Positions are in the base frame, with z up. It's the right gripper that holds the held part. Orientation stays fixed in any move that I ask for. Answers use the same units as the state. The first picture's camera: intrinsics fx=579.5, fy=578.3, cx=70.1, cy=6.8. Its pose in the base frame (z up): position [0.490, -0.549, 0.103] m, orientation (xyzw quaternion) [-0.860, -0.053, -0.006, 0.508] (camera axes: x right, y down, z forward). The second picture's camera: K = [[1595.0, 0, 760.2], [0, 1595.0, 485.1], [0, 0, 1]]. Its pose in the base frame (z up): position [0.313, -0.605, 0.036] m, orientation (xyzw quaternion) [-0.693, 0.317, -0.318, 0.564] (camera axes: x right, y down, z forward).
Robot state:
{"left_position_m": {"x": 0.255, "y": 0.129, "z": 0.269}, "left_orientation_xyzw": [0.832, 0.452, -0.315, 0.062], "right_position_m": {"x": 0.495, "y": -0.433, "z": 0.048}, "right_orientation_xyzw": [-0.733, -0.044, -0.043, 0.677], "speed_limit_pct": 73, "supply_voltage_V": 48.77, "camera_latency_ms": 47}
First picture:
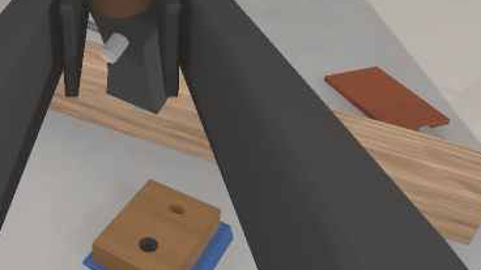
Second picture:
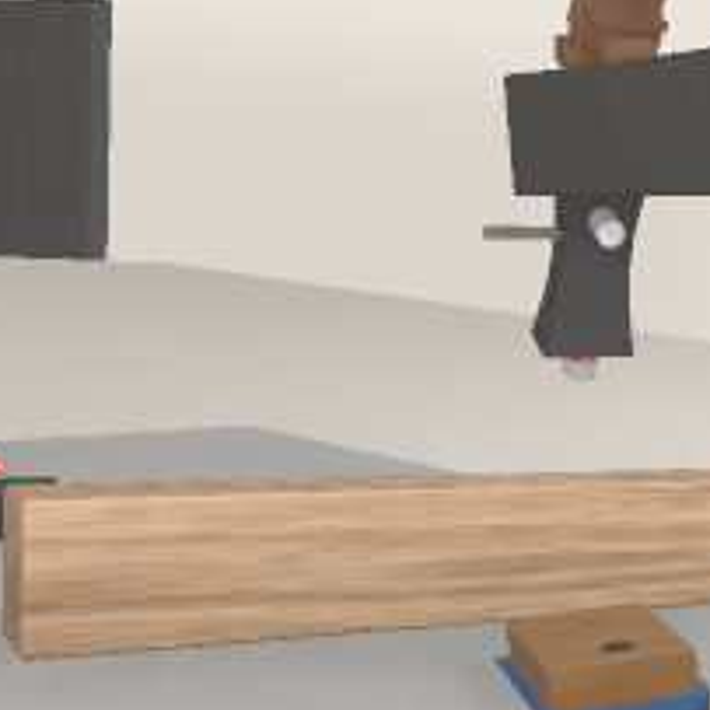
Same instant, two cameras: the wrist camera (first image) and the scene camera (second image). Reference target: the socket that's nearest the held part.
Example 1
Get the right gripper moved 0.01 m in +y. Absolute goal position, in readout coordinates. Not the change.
{"x": 0.495, "y": -0.423, "z": 0.048}
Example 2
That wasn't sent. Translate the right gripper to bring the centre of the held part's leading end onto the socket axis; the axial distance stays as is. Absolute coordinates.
{"x": 0.496, "y": -0.435, "z": 0.048}
